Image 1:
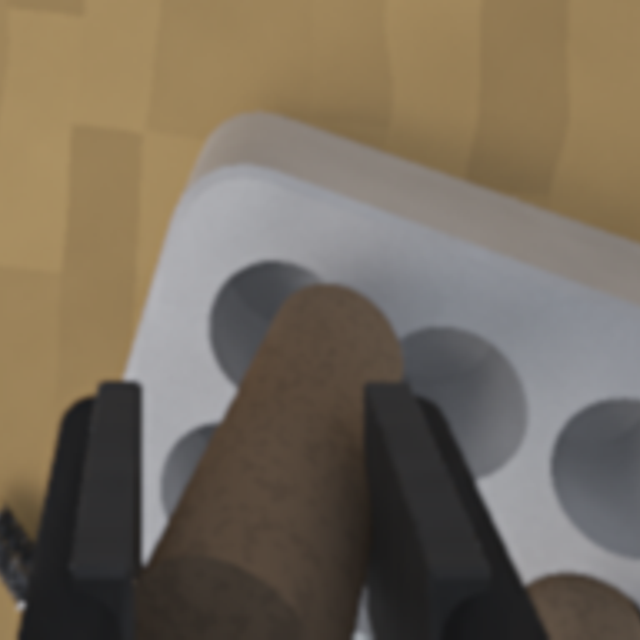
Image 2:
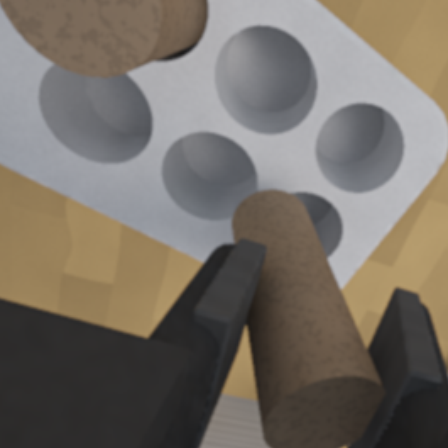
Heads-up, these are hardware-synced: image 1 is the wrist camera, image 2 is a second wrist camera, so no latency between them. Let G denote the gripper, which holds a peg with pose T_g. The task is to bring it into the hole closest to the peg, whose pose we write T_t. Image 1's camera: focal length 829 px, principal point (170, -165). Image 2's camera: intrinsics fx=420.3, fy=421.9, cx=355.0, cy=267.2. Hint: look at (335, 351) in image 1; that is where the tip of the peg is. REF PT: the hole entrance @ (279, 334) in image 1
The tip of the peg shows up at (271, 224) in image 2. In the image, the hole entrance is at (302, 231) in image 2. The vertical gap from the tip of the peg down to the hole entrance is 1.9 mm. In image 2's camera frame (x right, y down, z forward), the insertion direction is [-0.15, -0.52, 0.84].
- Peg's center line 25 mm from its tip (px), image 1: (299, 456)
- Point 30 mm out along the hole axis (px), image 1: (266, 478)
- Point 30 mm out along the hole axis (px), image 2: (308, 299)
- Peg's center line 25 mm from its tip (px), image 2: (289, 287)
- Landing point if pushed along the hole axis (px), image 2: (271, 220)
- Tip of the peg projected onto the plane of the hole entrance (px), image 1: (335, 344)
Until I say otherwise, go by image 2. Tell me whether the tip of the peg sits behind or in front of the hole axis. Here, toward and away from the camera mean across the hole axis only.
In front
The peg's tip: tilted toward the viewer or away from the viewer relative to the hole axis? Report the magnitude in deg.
Toward, 5.5 degrees
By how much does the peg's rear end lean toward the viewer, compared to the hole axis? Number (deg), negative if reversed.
-5.5
